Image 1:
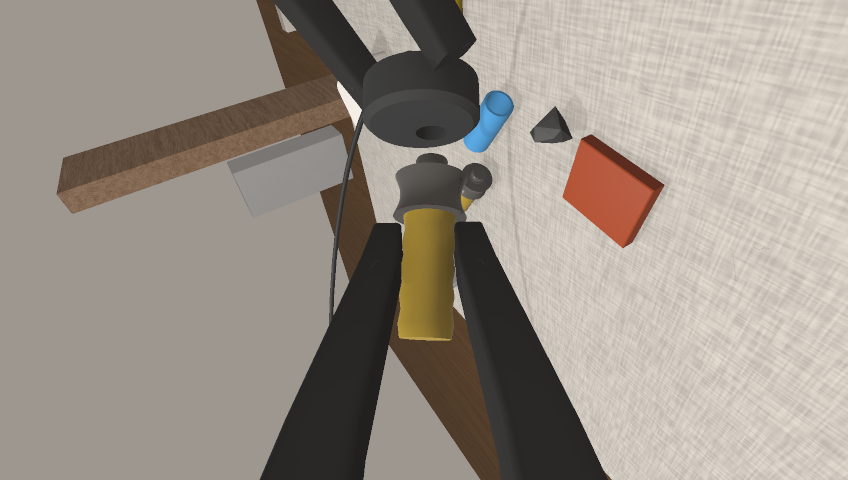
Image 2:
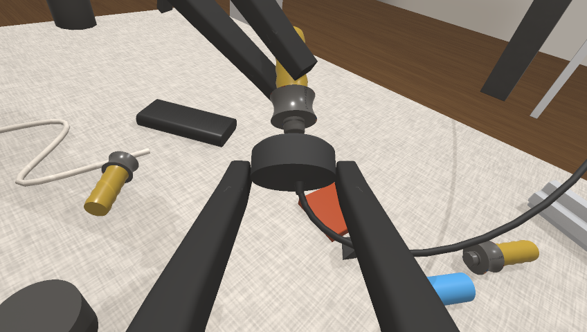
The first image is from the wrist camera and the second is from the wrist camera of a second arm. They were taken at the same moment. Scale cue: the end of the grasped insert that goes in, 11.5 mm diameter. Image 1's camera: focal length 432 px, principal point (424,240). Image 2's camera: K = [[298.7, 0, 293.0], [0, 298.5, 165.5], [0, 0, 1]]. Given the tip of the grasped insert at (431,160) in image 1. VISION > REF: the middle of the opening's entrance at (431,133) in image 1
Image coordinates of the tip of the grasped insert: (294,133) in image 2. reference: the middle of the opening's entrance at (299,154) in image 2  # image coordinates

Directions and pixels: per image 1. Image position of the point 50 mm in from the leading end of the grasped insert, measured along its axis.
(426,297)
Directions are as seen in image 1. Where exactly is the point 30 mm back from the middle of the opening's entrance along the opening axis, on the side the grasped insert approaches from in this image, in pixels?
(433,210)
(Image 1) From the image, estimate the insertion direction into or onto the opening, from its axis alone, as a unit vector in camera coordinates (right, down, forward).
[-0.01, -0.98, 0.20]
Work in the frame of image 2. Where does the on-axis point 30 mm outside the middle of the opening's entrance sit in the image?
(299,106)
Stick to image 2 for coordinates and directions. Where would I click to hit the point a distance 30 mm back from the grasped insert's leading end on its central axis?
(292,84)
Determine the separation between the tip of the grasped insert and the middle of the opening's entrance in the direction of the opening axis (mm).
12 mm
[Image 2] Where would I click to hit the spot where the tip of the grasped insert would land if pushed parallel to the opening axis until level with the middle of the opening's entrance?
(294,153)
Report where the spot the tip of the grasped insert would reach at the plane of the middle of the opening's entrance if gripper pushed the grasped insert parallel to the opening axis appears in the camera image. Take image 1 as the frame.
(431,129)
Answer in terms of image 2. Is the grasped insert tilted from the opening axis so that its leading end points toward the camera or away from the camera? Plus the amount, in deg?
Away, 5°
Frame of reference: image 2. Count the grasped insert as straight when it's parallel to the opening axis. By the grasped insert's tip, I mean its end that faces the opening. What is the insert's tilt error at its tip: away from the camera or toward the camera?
The tip is off by 5° away from the camera.
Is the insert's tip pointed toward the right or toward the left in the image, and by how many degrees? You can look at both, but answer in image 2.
Toward the right, 3°
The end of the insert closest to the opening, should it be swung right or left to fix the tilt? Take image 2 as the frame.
It should be swung left.
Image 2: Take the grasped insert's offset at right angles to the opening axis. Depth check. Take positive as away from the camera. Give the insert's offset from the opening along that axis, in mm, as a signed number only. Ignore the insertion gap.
-1
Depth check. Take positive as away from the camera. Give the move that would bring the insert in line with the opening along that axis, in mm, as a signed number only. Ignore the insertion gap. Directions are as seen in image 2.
+1
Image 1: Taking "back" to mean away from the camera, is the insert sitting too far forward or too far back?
too far forward
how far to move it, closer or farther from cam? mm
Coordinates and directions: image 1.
farther, 3 mm
